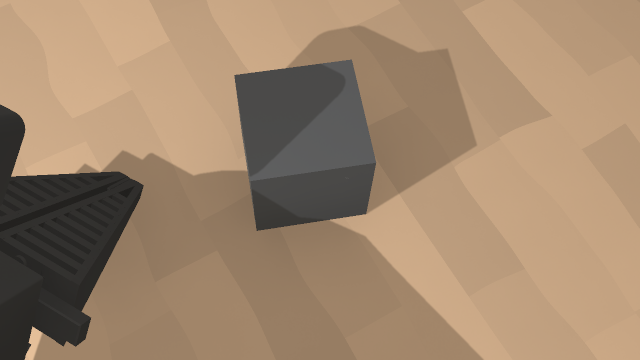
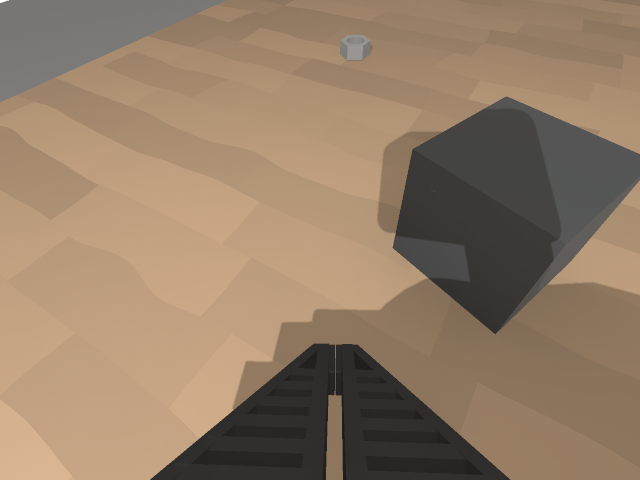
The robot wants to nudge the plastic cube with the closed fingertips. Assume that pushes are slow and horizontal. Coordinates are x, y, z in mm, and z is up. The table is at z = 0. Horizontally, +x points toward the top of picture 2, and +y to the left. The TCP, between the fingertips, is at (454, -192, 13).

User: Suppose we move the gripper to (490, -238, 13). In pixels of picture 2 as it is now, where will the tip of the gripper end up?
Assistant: (459, 256)

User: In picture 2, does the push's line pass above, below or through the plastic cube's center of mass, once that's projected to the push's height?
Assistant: Through it

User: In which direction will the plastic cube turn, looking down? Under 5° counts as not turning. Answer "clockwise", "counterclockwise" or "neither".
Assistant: neither

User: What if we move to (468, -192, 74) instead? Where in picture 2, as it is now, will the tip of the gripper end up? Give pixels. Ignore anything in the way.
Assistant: (334, 162)

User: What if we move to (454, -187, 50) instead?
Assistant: (315, 290)

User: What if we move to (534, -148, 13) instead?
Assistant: (232, 182)

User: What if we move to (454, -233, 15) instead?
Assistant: (475, 351)
